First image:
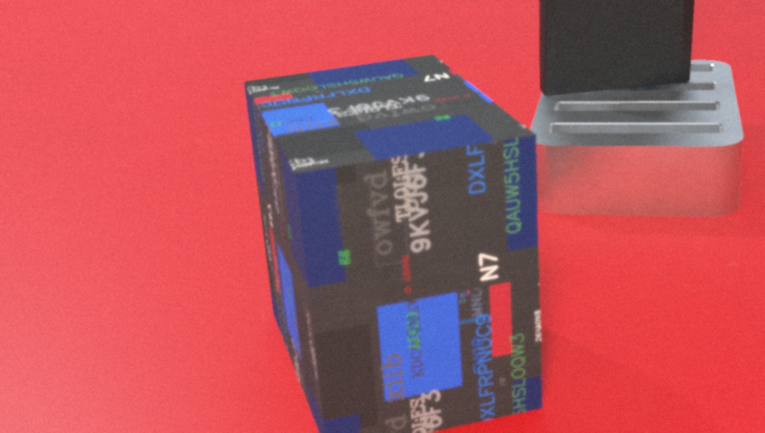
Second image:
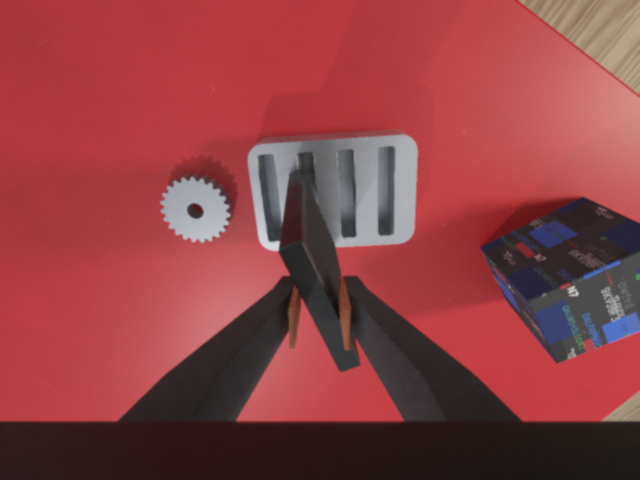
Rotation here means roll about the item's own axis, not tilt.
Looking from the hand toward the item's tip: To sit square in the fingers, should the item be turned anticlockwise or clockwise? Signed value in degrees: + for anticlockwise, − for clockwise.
-23
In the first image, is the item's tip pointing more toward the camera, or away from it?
Away
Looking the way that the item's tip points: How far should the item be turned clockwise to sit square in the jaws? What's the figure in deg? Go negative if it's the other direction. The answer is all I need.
+23
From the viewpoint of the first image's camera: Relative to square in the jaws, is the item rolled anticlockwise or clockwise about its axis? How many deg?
Anticlockwise, 23°
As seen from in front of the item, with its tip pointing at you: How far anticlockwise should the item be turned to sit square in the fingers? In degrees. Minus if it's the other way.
+23
